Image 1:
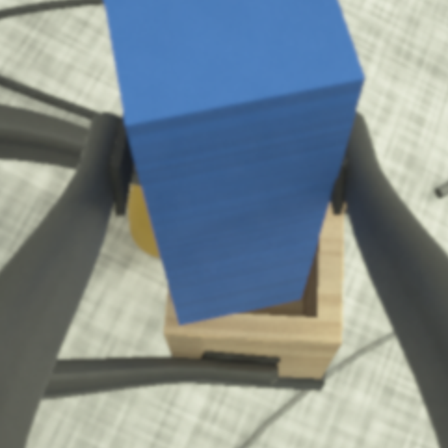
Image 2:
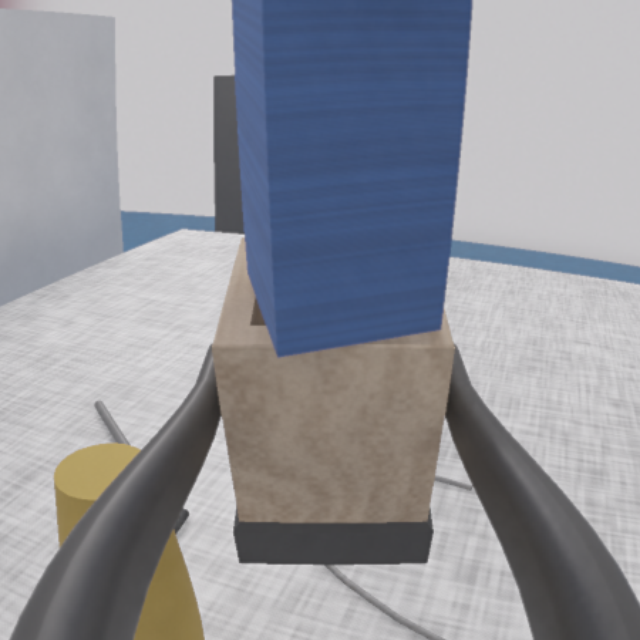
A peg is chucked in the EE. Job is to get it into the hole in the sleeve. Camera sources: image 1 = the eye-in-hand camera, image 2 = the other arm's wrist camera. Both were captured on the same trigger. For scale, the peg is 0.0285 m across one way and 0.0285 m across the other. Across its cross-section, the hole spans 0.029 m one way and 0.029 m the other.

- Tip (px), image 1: [226, 255]
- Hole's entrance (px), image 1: [257, 254]
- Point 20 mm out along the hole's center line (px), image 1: [260, 225]
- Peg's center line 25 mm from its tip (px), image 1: [225, 218]
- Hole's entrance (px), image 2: [333, 282]
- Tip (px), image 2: [337, 298]
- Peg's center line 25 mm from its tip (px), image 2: [339, 169]
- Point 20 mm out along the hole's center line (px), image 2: [333, 186]
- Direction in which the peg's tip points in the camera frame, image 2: [-0.01, 0.80, 0.60]
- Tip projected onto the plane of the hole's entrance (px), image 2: [337, 303]
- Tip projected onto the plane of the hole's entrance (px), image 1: [226, 256]
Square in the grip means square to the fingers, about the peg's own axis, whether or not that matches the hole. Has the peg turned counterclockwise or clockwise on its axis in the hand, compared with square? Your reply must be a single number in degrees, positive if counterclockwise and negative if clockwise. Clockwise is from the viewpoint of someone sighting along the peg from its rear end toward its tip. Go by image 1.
+12
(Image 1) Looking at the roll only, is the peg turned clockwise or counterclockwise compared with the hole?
Counterclockwise
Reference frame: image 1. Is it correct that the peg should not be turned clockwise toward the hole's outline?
No
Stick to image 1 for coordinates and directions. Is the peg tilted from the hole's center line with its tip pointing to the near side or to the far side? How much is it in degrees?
0 degrees
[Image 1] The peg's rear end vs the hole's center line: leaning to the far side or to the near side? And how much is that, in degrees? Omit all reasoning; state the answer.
0 degrees
